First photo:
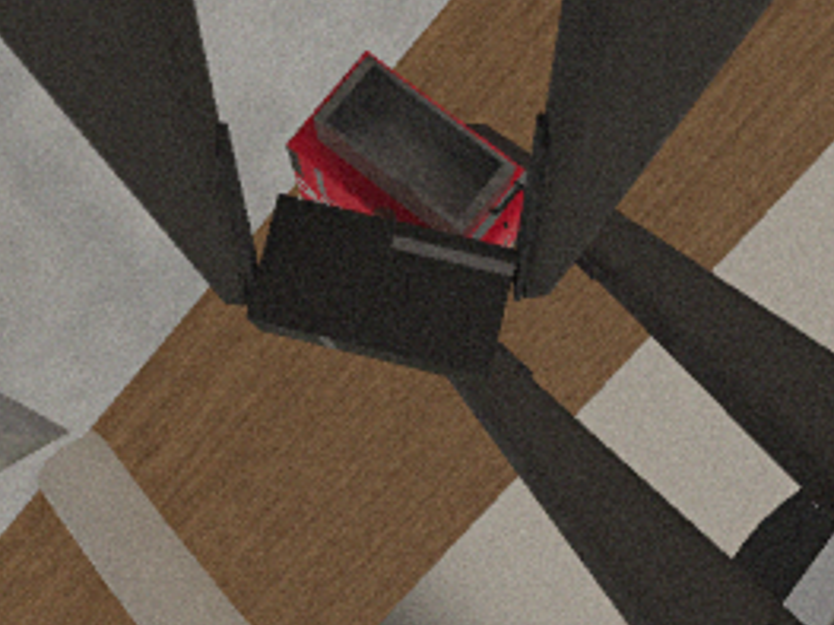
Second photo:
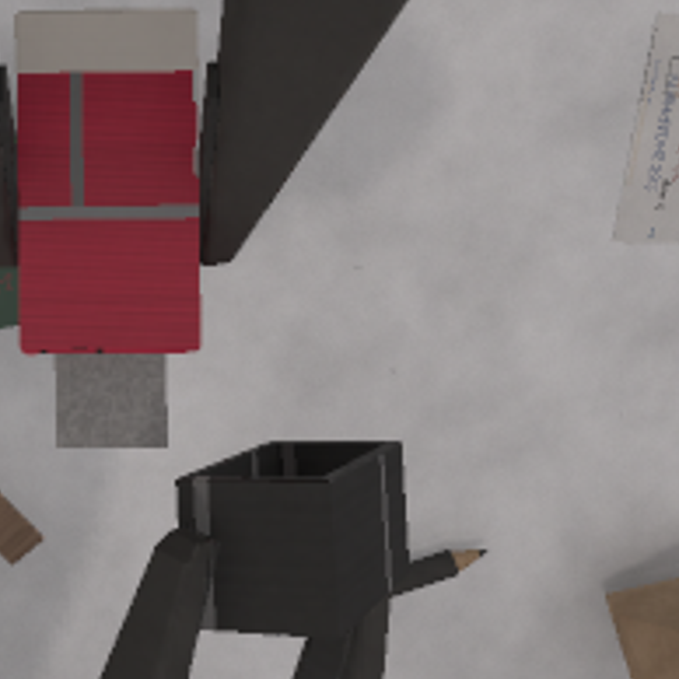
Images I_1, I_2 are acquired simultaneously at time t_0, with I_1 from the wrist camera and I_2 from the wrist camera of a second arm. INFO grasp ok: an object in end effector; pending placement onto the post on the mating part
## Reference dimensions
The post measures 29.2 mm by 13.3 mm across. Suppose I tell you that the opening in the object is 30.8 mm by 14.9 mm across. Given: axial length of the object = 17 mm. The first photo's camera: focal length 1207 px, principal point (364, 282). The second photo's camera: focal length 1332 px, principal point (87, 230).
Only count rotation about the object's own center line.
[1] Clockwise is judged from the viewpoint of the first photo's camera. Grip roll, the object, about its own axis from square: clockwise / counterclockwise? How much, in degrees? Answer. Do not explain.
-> 15 degrees clockwise
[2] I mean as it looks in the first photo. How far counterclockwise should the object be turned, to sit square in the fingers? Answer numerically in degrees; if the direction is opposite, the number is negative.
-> 15
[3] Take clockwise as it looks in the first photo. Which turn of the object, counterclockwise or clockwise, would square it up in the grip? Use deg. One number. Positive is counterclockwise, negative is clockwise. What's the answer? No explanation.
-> 15
